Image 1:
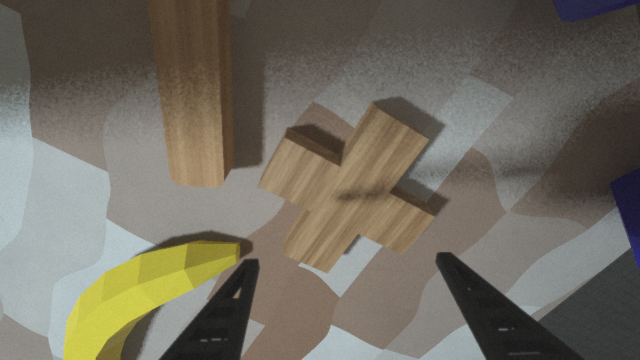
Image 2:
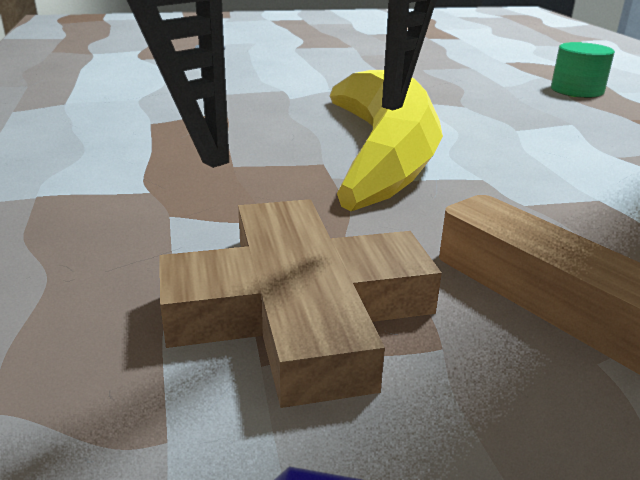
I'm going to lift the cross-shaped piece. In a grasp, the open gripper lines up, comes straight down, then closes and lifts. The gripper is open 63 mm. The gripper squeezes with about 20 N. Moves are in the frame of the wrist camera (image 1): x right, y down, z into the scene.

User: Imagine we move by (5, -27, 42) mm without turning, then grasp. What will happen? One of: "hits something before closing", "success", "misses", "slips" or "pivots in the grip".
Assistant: hits something before closing

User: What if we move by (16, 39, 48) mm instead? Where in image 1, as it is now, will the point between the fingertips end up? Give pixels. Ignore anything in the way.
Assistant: (371, 311)

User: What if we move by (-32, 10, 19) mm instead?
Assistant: (268, 271)

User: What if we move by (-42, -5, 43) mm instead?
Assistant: (254, 226)

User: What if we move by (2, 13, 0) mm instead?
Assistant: (354, 295)
